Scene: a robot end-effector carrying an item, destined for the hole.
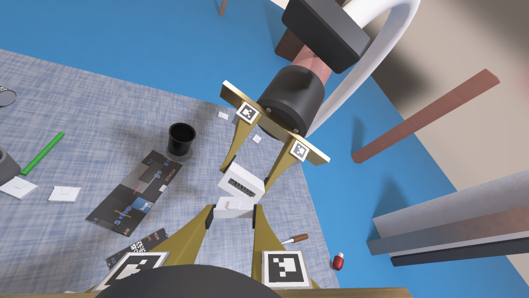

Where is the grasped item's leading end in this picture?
[236, 199]
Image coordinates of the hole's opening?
[241, 189]
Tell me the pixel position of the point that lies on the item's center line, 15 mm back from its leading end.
[234, 210]
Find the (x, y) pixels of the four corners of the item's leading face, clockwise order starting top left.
[220, 196], [253, 196], [253, 203], [220, 203]
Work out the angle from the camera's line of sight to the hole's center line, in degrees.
24°
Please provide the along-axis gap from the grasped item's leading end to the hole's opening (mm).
12.7 mm
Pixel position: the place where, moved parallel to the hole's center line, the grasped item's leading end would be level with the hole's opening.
[238, 192]
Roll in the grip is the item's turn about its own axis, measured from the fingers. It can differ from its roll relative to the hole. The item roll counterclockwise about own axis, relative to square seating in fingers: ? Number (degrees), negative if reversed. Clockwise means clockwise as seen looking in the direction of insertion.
-1
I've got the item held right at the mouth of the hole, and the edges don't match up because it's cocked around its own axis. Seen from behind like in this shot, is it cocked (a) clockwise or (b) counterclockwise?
b
